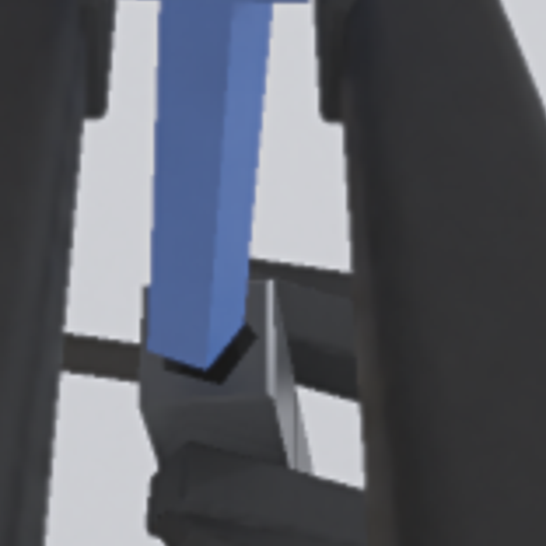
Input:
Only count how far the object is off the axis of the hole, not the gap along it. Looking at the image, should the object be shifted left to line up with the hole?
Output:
No
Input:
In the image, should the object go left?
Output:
No
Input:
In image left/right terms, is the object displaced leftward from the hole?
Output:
Yes
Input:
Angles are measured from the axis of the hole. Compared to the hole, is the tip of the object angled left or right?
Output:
Left.
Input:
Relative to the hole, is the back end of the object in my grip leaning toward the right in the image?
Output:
Yes
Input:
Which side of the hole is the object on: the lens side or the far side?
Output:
the lens side
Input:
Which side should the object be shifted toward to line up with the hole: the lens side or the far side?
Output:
the far side
